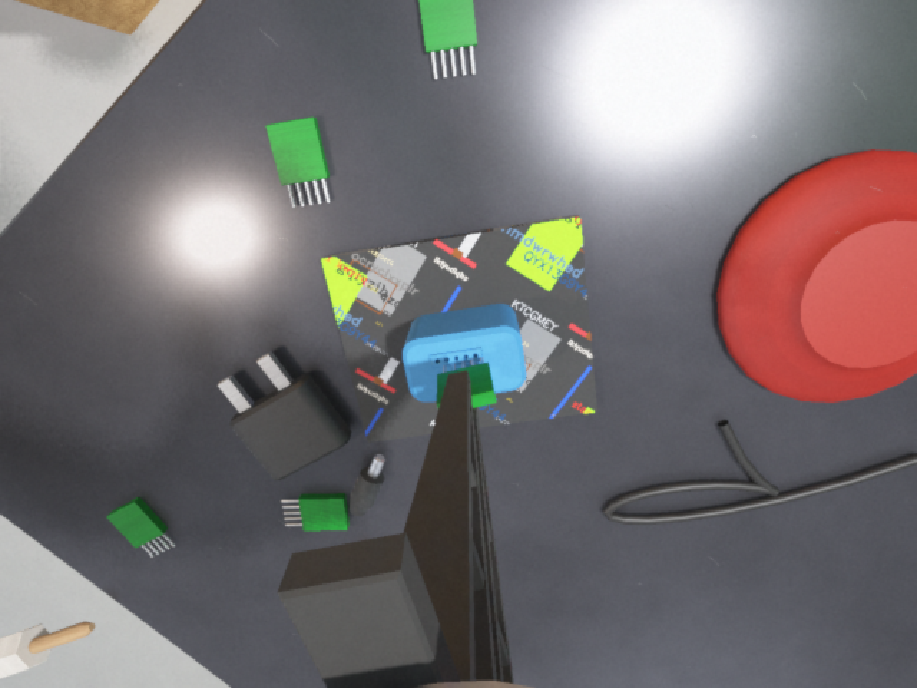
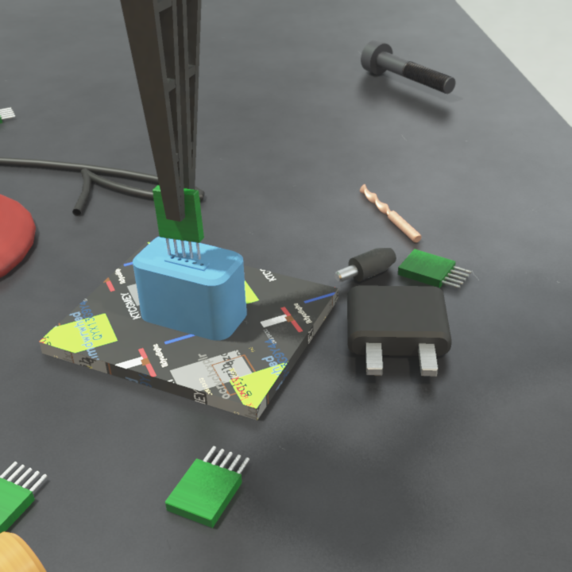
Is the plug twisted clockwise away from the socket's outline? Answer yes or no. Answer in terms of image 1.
No
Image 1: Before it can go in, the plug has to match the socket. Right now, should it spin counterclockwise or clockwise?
clockwise
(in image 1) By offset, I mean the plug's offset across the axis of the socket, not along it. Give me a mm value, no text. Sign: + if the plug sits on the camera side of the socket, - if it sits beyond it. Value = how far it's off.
-1.3
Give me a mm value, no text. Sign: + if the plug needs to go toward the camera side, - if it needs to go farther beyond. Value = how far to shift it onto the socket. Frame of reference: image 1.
1.3
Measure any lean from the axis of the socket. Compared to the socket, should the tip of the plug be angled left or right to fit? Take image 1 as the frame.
Right.
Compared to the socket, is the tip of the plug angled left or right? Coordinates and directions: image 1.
Left.
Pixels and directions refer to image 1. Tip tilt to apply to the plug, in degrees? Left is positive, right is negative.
-3°
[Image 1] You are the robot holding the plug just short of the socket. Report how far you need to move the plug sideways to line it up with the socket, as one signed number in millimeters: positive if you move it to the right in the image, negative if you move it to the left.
-2.6 mm
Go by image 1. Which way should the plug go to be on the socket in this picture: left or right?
left
